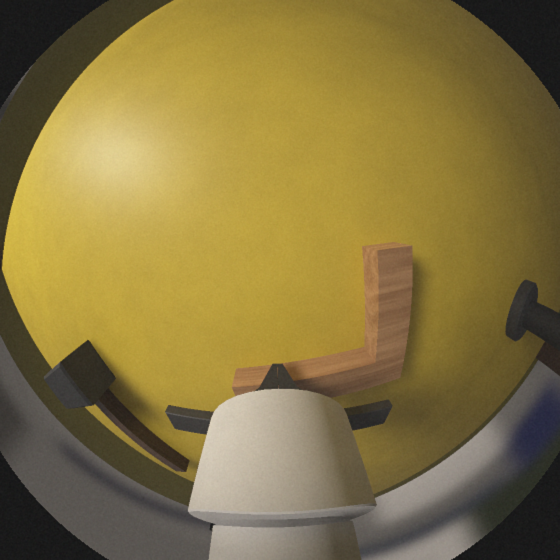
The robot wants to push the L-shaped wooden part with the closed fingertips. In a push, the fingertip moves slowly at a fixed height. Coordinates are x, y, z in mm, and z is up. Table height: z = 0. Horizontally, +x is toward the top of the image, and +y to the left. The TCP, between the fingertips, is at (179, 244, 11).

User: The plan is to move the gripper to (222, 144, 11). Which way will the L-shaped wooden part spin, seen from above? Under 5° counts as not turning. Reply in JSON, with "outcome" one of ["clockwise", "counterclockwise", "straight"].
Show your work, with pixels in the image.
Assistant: The push goes from (277, 365) to (418, 302).
In the image, it goes mostly right.
The center of mass is at (346, 352).
The push's line passes above the center of mass.
Pushing right, above the center of mass, turns it clockwise.
Answer: {"outcome": "clockwise"}

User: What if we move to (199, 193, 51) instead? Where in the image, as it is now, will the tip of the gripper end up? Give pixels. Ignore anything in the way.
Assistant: (380, 376)
